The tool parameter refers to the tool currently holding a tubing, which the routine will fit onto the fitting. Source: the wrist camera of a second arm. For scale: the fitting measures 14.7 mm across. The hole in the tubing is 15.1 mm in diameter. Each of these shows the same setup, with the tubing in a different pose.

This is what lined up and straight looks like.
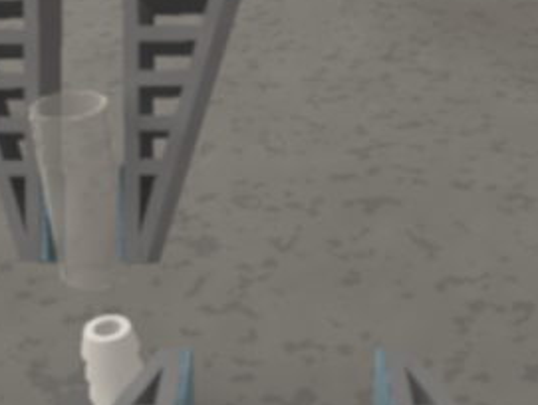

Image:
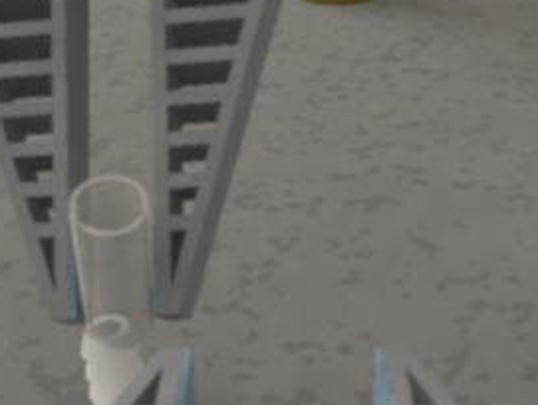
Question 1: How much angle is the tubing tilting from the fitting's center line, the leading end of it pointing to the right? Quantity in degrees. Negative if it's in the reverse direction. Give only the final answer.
-2
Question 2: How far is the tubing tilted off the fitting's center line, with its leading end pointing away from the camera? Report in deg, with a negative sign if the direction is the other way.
22
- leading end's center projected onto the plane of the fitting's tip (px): (123, 331)

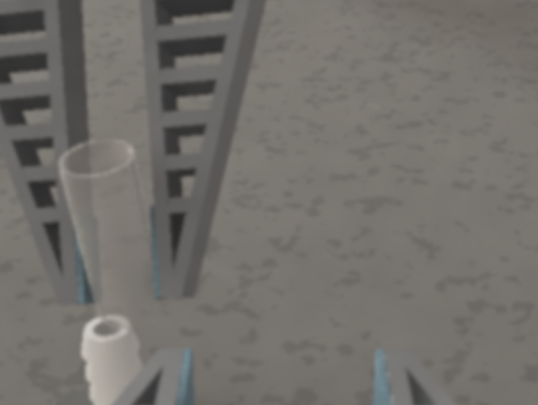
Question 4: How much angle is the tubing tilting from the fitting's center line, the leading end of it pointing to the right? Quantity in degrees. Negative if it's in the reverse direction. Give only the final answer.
4
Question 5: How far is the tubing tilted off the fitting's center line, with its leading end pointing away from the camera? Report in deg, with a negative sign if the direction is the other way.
4
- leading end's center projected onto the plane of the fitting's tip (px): (135, 326)

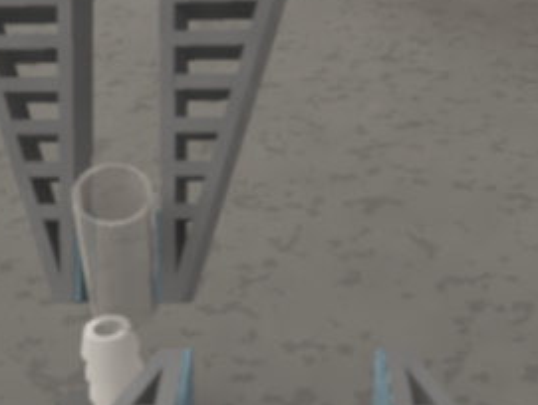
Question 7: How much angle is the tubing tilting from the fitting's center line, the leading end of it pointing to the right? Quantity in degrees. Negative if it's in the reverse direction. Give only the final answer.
-1
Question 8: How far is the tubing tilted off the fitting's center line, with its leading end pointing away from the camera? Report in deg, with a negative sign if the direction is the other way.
25
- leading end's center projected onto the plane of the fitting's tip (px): (128, 323)

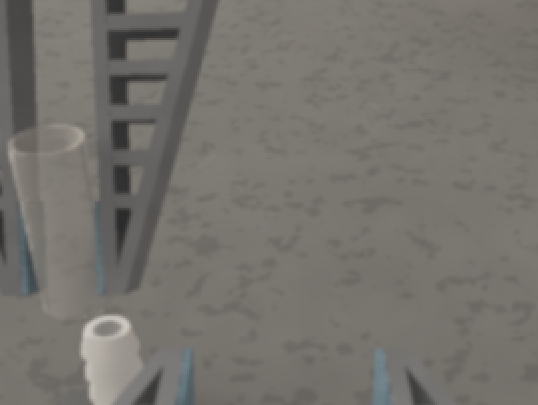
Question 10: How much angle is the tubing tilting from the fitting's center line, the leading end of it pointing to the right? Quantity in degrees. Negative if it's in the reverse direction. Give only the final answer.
0
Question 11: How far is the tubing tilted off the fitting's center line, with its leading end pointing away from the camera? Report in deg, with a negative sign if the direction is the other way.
0
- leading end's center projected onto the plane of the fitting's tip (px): (83, 330)

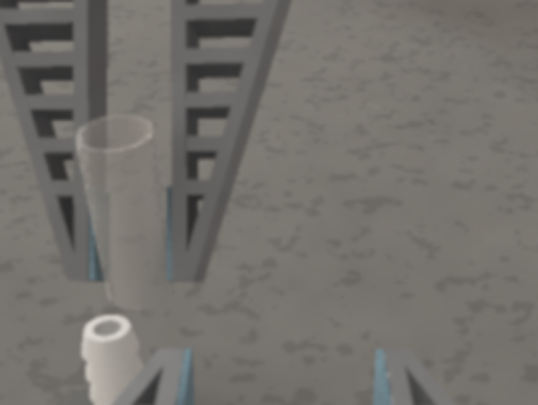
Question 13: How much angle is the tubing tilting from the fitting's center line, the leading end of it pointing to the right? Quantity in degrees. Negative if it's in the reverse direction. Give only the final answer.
1
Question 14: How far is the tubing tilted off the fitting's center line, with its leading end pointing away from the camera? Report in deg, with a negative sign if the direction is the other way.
5
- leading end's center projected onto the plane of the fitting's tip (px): (147, 326)

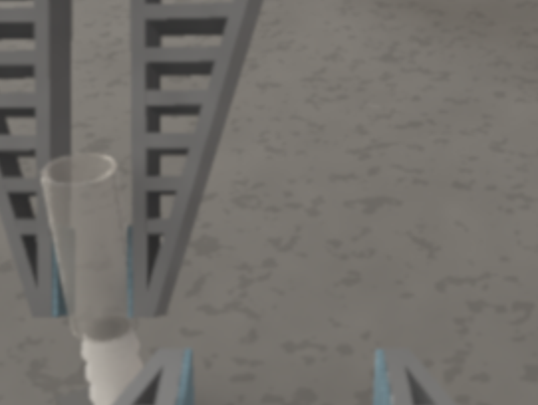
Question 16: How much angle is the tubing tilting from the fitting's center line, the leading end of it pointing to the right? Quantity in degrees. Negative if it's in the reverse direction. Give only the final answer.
0
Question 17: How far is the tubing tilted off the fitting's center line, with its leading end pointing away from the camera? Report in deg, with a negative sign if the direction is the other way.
0
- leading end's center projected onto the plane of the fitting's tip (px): (106, 328)

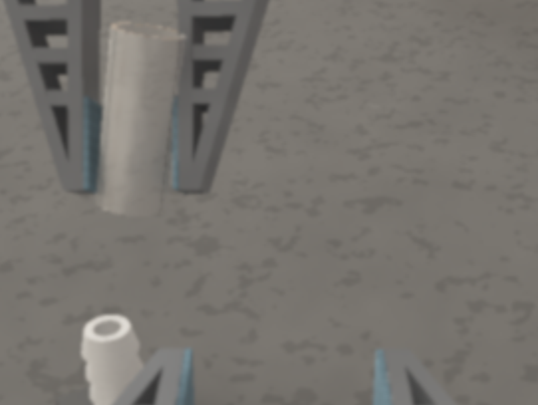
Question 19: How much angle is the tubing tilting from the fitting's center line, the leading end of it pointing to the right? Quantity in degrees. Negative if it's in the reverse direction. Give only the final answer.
-13
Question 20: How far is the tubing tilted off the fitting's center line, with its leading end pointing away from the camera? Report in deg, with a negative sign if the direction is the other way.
-7
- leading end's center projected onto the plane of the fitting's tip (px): (144, 299)
